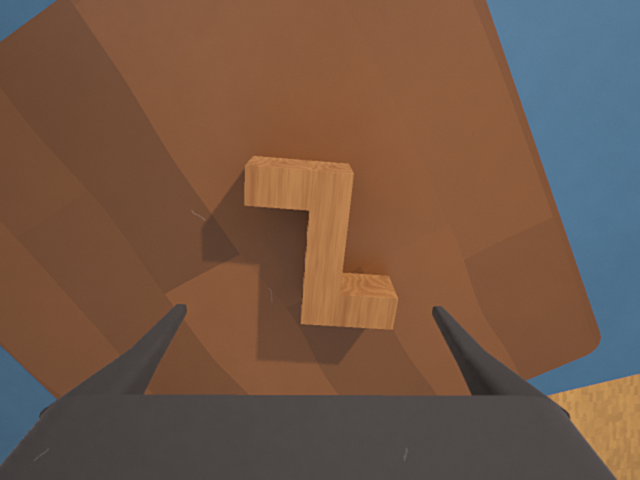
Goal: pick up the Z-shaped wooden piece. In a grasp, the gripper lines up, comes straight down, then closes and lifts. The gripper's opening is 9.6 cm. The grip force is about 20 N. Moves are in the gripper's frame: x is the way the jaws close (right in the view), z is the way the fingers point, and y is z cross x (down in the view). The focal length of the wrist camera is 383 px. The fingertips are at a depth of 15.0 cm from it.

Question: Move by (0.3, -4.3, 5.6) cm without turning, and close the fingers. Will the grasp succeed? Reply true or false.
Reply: true
